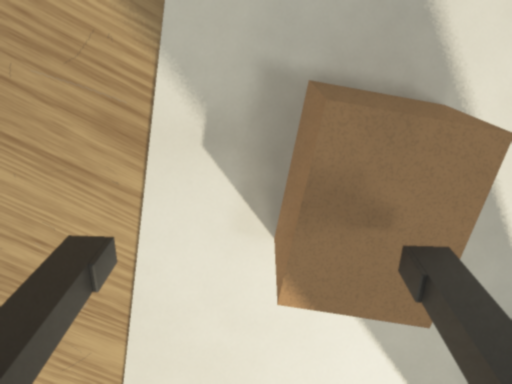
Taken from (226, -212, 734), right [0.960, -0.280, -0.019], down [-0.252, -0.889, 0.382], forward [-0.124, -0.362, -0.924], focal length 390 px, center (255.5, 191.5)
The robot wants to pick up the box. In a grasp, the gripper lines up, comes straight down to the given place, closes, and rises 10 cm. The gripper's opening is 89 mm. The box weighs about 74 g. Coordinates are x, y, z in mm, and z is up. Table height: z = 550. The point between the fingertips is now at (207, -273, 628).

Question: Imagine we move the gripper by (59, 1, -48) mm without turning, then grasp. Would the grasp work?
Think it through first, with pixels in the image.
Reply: Open fingertips: (287, 153) and (505, 159)
Their height above the table: 30 mm
Way in: clear.
The fingers overlap it by 25 mm from their tips.
Width at the pads: 67 mm
Once gripped, the pads press on it about 10° from head-on.
Weight: about 74 g
Center of mass: (366, 198), 21 mm horizontally from the middle of where it's gripped
The pads can hold that.
Answer: Yes.

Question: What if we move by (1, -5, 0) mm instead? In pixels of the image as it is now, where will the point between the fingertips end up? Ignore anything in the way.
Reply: (266, 264)

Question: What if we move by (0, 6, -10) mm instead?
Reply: (253, 222)
